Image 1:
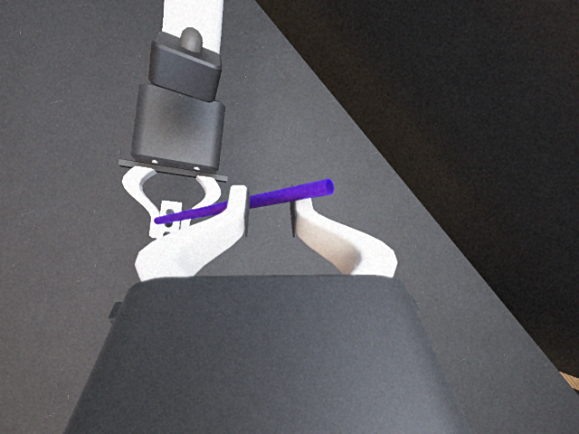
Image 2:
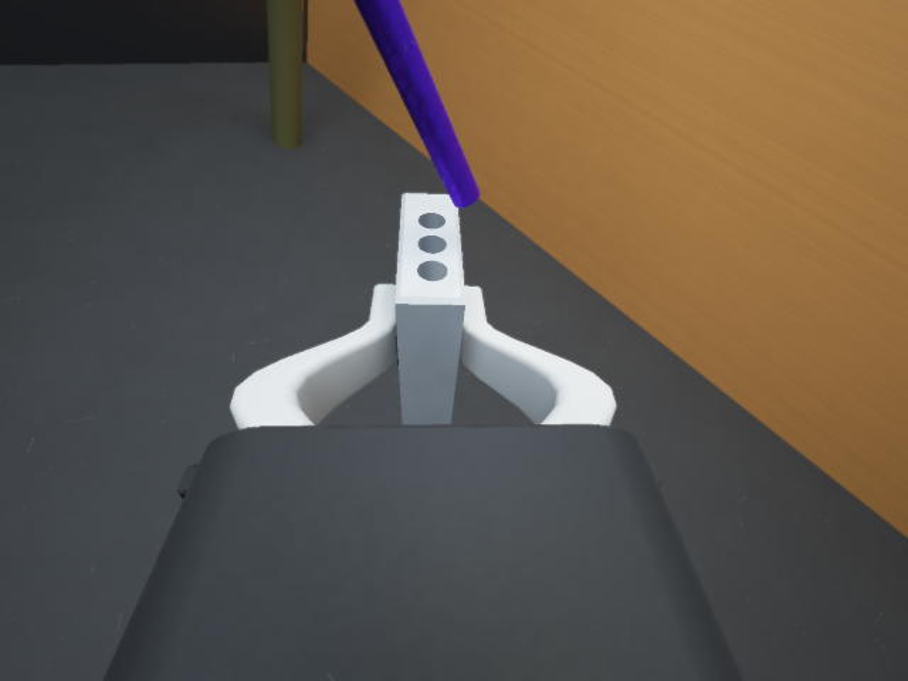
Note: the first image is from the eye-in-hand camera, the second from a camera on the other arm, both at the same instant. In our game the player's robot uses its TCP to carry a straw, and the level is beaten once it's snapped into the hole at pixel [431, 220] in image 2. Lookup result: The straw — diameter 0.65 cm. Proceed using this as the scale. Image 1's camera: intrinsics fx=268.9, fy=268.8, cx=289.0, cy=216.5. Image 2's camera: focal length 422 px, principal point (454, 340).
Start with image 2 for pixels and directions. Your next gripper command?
Swing the straw's back end 27° right and 3° away from the camera, pivoting on its tip. Move the straw 8.0 mm left and 9.1 mm away from the camera. Then guide it straight in.
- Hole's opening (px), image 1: (167, 235)
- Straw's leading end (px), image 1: (157, 220)
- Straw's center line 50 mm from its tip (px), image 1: (189, 214)
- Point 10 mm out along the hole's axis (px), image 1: (166, 234)
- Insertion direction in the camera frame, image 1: [-0.37, 0.15, 0.92]
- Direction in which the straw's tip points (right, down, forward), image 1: [-0.75, 0.09, 0.66]
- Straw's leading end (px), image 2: (466, 197)
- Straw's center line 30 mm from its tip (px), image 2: (402, 57)
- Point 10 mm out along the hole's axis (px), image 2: (432, 185)
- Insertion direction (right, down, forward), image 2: [-0.07, 0.63, 0.77]
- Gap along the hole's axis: 13.1 mm
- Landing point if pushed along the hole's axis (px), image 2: (461, 244)
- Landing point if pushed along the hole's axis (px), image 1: (158, 222)
